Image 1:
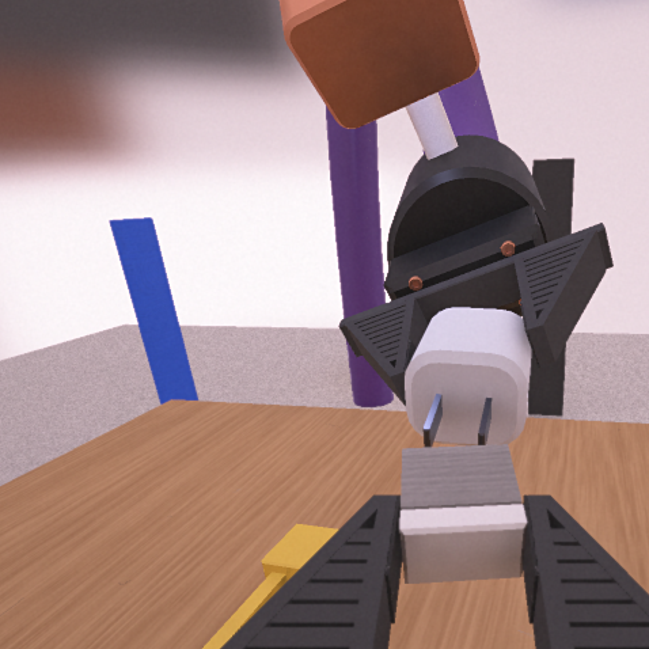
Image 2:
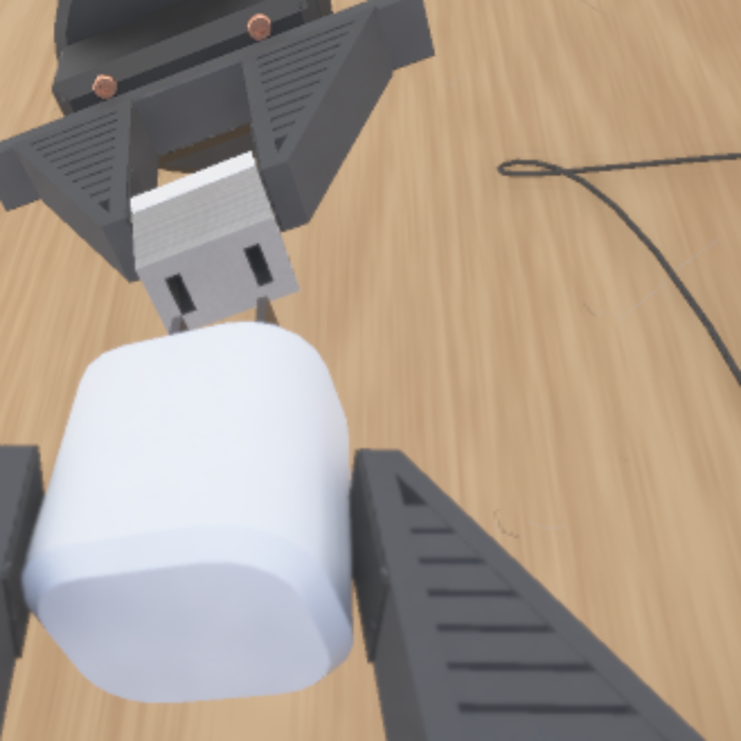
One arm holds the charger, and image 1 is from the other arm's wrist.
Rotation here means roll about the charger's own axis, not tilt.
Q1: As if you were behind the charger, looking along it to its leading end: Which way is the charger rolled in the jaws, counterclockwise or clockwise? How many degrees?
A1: Counterclockwise, 21 degrees
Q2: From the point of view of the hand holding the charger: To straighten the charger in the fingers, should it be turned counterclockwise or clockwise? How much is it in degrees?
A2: Clockwise, 21 degrees
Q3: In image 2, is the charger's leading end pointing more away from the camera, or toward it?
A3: Away
